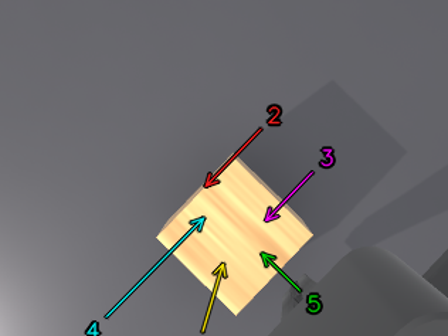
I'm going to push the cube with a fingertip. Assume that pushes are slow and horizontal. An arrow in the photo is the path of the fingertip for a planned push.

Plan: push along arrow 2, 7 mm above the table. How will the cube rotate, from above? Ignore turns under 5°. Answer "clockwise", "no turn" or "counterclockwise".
counterclockwise
